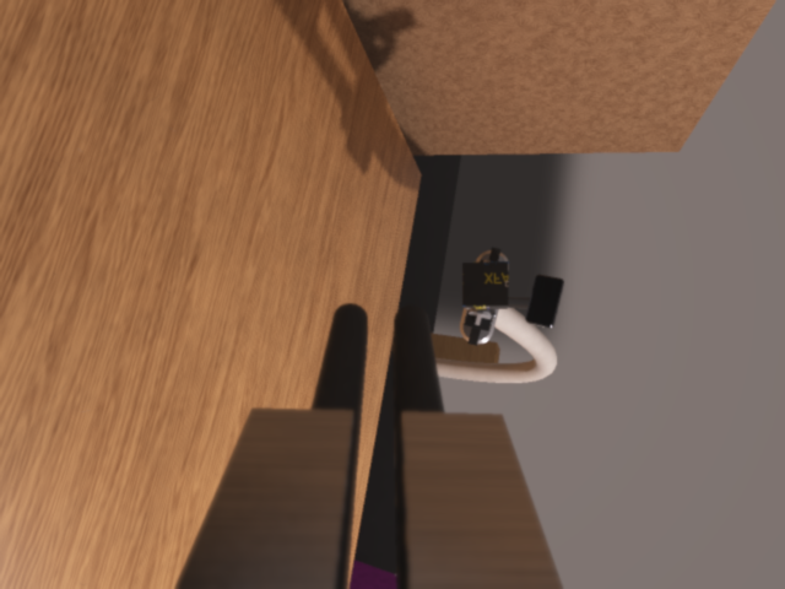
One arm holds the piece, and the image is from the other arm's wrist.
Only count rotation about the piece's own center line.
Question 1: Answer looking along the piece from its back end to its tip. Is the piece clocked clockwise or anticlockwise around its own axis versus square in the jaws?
Clockwise

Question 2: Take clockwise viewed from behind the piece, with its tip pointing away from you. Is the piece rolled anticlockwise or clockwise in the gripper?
Clockwise

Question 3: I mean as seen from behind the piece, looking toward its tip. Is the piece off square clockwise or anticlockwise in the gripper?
Clockwise

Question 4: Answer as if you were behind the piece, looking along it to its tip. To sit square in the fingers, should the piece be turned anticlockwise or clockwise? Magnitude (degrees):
Anticlockwise, 14.1°

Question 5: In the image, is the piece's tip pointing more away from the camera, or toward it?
Toward
